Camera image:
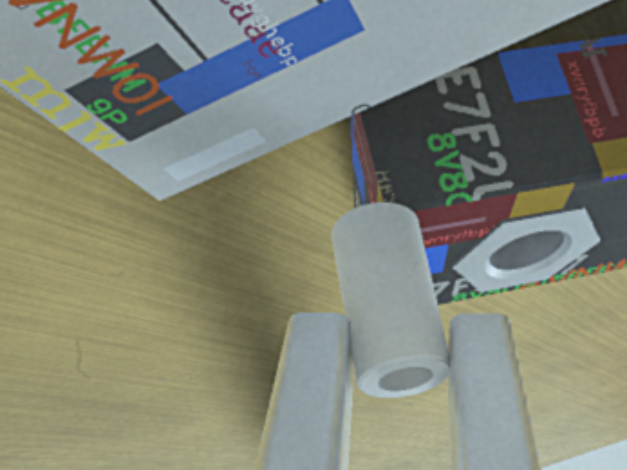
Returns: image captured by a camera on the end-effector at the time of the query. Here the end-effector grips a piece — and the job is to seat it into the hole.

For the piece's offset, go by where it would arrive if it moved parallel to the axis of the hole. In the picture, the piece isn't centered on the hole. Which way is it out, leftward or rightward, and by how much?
Leftward, 23.5 mm

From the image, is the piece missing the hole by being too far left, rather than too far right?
Yes

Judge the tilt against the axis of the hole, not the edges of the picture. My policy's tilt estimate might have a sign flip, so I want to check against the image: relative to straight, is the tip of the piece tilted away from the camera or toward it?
The tip is tilted away from the camera.

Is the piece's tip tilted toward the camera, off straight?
No.

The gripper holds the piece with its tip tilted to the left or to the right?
The tip is tilted to the right.

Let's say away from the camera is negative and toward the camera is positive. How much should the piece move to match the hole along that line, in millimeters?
-26.7 mm

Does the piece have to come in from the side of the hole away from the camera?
No

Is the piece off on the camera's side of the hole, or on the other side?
the camera's side
